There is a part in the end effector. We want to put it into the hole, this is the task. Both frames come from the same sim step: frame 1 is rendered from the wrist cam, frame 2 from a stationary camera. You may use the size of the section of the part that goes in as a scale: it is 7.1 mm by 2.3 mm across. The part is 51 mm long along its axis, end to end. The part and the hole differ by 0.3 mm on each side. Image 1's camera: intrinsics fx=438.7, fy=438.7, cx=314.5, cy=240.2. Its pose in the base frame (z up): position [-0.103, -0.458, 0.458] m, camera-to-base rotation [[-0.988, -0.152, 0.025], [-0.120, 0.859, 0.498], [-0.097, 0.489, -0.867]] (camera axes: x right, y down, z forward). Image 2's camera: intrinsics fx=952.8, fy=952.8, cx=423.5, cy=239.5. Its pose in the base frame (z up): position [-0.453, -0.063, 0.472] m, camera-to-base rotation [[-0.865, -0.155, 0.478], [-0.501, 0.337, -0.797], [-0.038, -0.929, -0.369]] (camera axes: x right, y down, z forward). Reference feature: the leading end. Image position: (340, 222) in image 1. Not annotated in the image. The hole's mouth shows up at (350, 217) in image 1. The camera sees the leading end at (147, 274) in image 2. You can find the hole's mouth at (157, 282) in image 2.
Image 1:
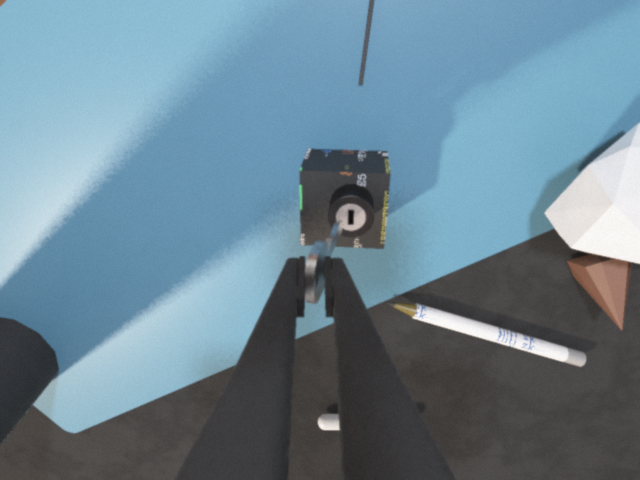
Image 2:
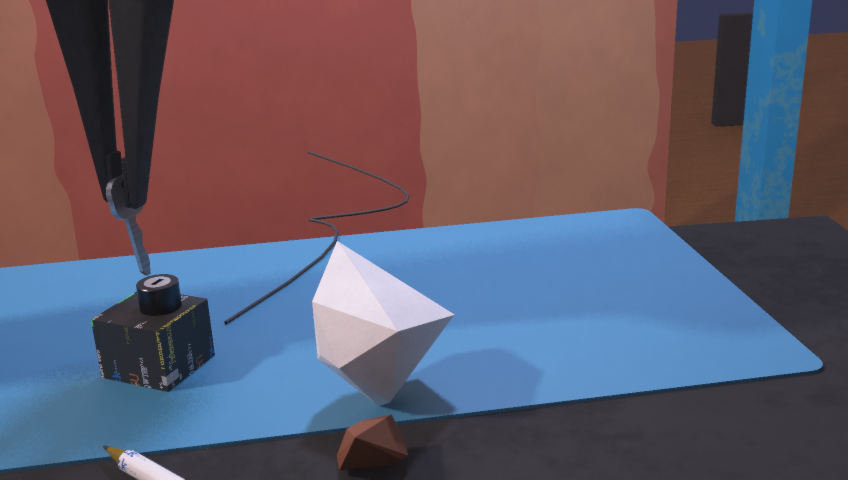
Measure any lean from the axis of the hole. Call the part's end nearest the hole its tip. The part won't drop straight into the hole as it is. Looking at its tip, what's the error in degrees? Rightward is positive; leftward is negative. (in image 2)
+7°
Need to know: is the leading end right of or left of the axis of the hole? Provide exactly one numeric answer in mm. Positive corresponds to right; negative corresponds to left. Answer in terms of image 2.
-3.9
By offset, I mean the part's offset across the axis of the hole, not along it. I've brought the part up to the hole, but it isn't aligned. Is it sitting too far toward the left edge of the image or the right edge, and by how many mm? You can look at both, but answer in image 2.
The left edge, 3.9 mm
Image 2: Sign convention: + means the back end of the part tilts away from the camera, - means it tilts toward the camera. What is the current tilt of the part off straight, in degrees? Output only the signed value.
+6
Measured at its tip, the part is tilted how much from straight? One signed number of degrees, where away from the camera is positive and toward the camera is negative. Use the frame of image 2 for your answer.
-6°
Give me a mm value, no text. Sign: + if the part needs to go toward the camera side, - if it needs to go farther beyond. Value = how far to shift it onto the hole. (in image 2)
2.3
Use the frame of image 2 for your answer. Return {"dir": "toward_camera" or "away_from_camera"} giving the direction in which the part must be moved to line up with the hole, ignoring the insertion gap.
{"dir": "toward_camera"}
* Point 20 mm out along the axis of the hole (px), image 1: (349, 239)
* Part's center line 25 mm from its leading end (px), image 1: (327, 250)
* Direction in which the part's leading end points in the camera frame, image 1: [0.26, -0.47, 0.84]
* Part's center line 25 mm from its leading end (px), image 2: (134, 227)
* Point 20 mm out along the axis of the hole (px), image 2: (151, 245)
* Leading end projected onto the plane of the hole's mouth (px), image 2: (148, 281)
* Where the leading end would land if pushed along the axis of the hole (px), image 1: (340, 218)
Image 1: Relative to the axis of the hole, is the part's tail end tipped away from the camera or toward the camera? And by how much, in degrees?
0°
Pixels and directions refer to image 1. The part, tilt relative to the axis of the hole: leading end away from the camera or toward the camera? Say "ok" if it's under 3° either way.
ok
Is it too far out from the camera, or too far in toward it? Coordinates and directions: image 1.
Too far out from the camera, 1.0 mm.
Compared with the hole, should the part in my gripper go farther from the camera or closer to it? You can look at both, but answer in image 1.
It should go closer to the camera.
